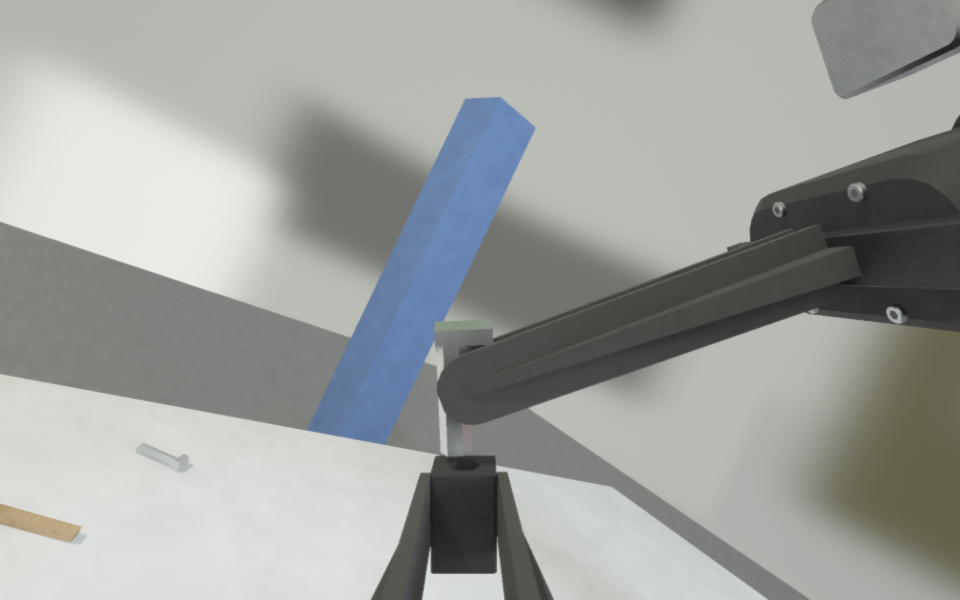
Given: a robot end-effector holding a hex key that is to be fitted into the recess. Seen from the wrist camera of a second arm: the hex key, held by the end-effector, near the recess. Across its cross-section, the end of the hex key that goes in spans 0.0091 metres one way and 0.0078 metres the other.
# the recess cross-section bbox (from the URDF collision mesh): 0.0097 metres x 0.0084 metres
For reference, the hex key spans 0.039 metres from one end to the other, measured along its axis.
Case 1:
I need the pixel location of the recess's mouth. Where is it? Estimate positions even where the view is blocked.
(464, 465)
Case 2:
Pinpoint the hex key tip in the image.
(456, 453)
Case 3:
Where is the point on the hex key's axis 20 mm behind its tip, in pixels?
(453, 385)
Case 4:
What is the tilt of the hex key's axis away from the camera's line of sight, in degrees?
71
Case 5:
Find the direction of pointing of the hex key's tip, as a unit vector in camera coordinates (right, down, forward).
[0.04, 1.00, 0.05]
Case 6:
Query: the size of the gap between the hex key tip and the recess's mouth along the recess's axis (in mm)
2.2
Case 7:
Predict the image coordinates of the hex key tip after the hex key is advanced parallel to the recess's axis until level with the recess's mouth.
(456, 460)
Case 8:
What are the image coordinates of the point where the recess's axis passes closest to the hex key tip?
(464, 457)
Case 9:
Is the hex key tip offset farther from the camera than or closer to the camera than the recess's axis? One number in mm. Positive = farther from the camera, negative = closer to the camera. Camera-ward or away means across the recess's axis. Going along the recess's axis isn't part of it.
+3.9
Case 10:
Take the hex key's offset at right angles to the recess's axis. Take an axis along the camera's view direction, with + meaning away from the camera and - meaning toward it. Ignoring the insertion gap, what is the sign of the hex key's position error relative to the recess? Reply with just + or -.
+
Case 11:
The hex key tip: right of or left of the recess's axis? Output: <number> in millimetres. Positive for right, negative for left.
-2.3
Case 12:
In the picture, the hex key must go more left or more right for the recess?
More right
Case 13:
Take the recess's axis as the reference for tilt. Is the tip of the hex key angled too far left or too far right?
Too far right
